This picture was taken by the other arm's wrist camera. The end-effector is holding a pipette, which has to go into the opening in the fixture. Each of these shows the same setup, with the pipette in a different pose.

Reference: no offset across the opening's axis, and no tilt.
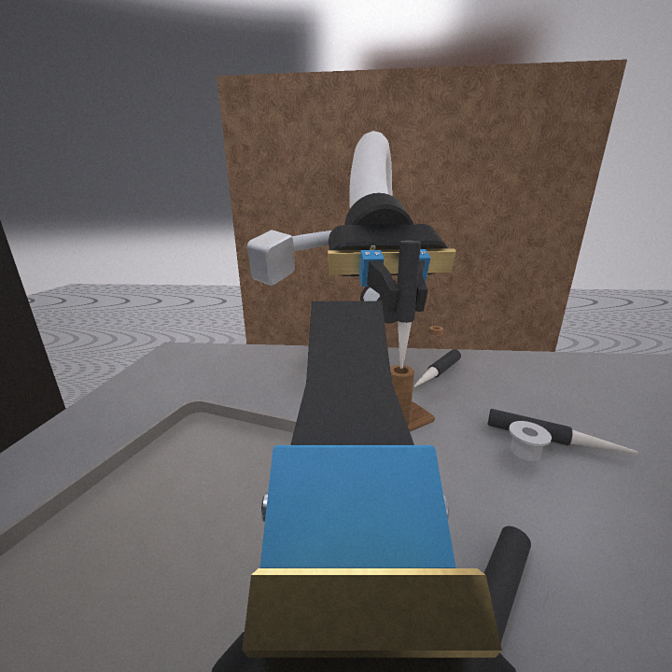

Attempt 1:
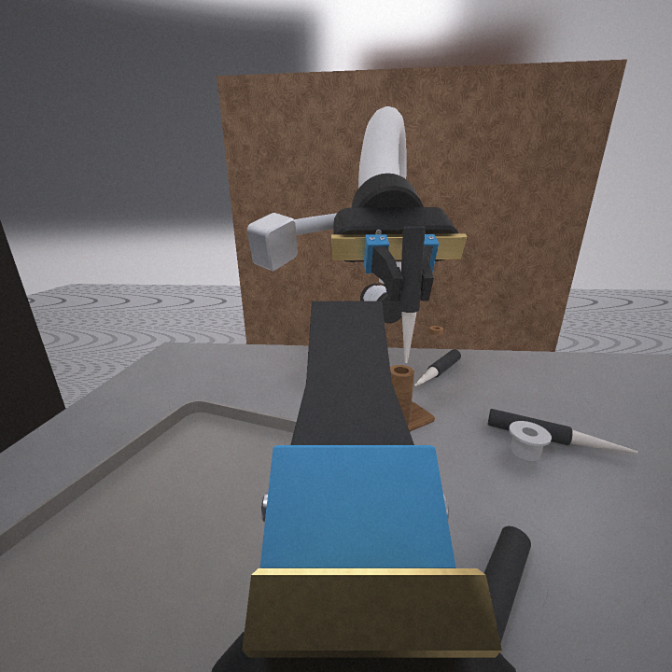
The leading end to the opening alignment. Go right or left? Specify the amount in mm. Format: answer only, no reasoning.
Left, 3 mm
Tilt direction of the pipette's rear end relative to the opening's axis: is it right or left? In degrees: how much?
Left, 1°
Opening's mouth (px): x=401, y=370

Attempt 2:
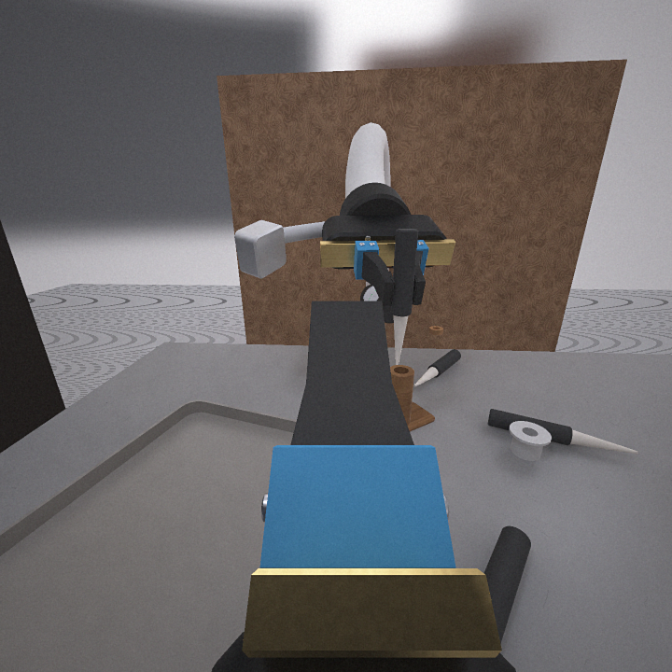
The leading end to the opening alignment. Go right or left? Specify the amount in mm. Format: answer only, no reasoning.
Right, 4 mm
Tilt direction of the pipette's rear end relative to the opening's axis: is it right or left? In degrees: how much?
Right, 1°
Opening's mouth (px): x=401, y=370

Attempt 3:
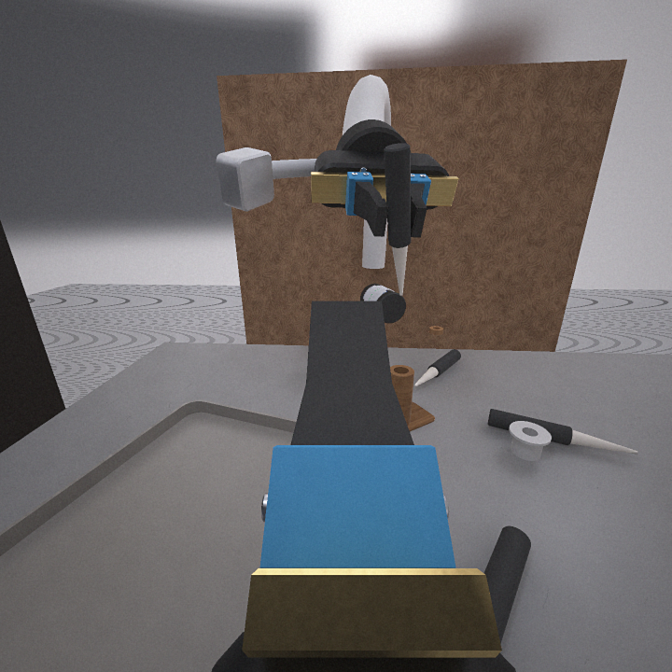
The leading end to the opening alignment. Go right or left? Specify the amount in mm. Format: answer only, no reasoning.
Right, 4 mm
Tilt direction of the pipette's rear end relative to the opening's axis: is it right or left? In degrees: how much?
Left, 4°
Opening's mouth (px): x=401, y=370

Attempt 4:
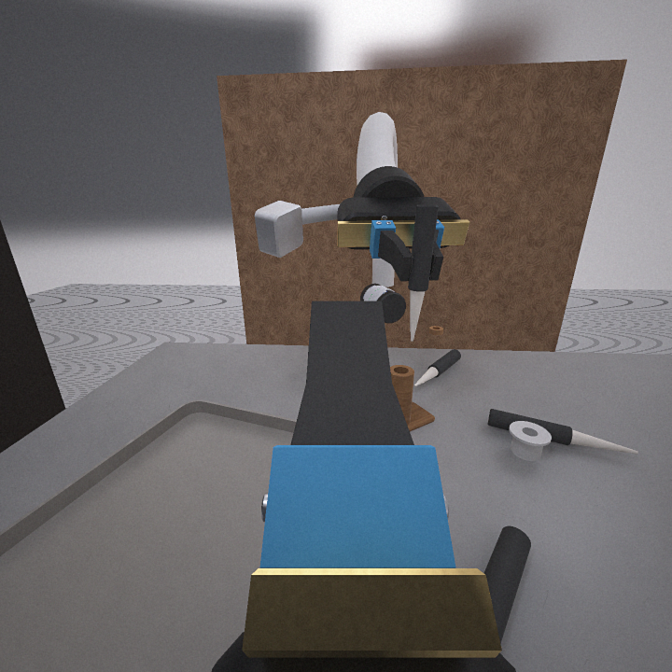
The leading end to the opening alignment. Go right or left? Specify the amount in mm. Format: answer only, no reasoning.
Left, 7 mm
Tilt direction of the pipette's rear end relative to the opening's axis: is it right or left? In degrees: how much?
Right, 2°
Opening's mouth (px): x=401, y=370

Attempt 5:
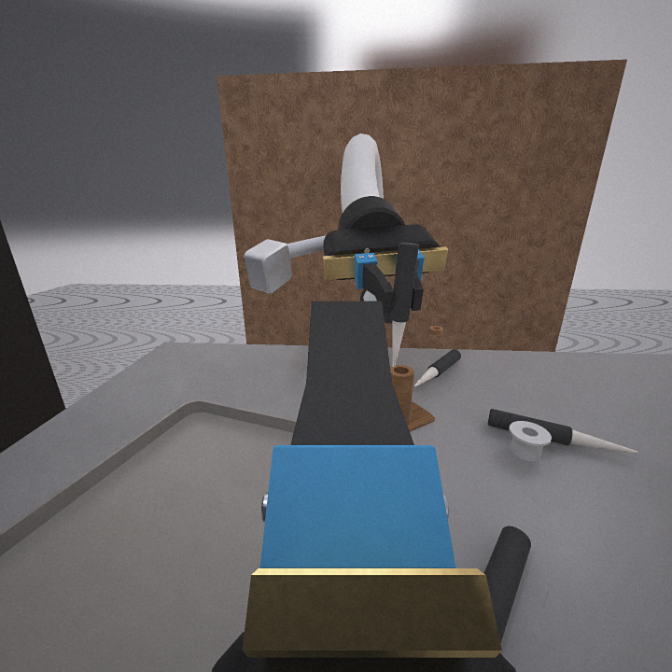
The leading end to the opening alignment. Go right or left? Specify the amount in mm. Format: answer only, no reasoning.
Right, 6 mm
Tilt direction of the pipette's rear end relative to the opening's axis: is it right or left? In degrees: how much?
Right, 3°
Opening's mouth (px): x=401, y=370

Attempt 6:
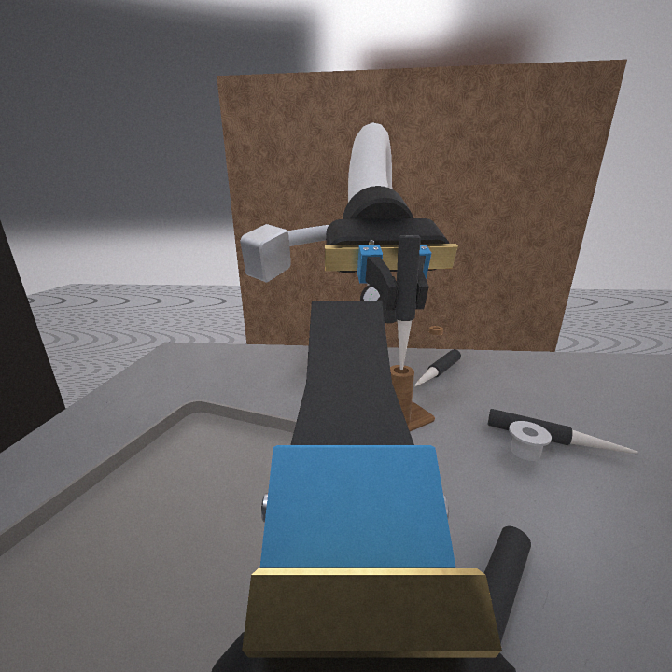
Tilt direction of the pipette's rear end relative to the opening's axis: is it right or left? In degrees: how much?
0°
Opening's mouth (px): x=401, y=370

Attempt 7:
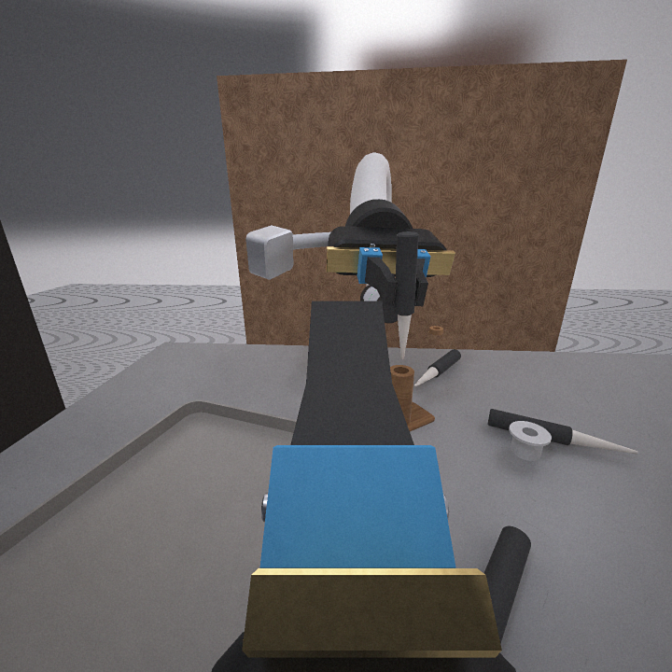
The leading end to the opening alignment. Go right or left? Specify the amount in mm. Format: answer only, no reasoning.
0 mm
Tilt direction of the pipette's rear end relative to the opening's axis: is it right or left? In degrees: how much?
Left, 1°
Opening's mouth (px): x=401, y=370
